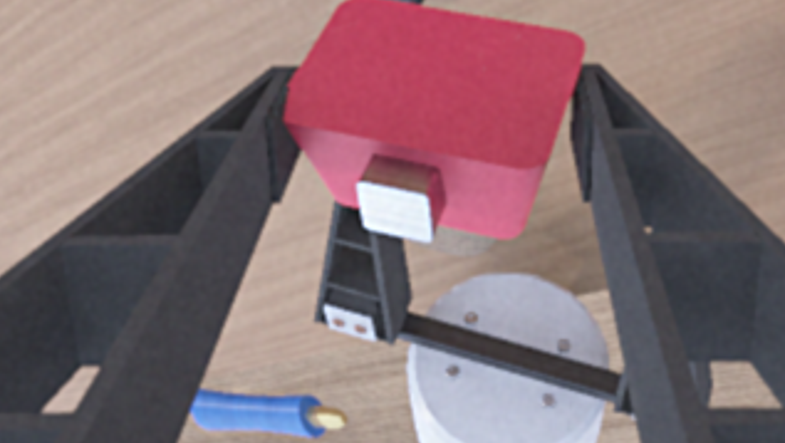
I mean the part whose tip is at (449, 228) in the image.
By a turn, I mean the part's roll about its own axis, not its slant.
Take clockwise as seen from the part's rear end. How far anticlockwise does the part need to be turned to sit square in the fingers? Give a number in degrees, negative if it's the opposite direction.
16.8
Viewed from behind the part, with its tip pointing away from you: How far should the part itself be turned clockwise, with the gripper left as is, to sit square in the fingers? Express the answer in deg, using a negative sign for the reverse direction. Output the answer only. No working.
-16.8
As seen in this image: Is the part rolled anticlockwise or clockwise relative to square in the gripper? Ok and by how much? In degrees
16.8° clockwise
